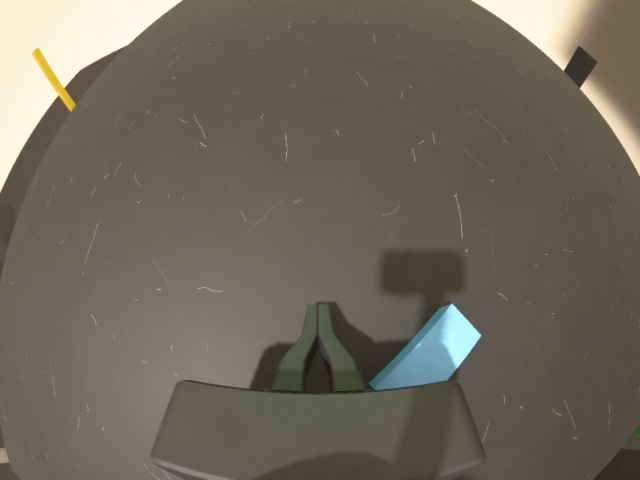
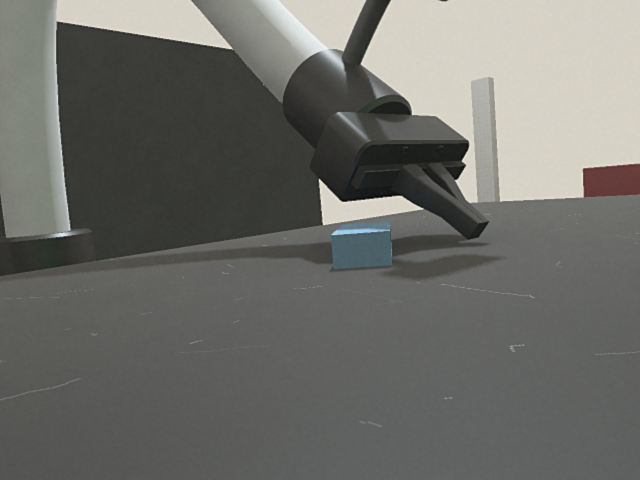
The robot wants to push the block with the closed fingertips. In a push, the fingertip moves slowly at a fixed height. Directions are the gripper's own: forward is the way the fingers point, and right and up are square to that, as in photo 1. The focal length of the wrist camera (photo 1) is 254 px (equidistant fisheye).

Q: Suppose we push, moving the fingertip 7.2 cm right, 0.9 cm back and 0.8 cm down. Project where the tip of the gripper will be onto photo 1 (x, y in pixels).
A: (444, 327)

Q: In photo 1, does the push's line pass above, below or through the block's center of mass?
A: Above it

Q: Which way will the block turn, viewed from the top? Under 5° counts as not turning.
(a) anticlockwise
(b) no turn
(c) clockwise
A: c
